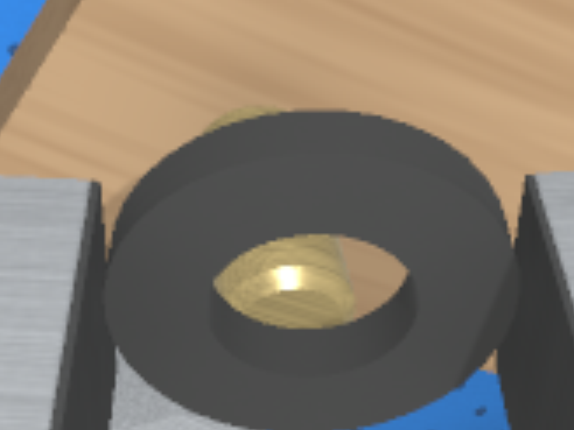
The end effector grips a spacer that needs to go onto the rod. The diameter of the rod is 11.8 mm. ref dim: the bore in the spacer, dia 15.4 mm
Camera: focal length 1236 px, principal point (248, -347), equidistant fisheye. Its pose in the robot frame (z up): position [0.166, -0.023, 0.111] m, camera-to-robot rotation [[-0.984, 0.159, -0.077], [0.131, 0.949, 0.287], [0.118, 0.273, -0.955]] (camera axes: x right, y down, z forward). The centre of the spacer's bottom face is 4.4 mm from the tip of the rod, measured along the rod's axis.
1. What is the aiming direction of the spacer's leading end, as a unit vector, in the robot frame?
[-0.12, 0.03, -0.99]
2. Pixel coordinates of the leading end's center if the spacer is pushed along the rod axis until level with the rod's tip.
(301, 224)
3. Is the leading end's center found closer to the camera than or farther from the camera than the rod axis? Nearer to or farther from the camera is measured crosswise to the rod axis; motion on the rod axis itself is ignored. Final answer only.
Closer
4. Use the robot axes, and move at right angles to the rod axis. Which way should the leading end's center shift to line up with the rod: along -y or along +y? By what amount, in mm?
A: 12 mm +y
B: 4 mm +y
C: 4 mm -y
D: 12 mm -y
A
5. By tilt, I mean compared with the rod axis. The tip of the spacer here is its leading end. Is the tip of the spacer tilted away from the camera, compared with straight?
Yes
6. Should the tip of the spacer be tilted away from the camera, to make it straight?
No
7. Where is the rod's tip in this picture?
(289, 325)
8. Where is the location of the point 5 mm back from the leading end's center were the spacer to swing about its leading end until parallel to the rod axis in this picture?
(320, 307)
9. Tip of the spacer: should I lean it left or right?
Left.
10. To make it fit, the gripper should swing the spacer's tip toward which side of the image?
Left
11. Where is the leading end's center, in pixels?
(309, 261)
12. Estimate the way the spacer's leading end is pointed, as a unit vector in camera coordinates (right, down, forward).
[0.00, -0.26, 0.96]
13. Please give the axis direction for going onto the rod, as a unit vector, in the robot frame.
[0.00, 0.00, -1.00]
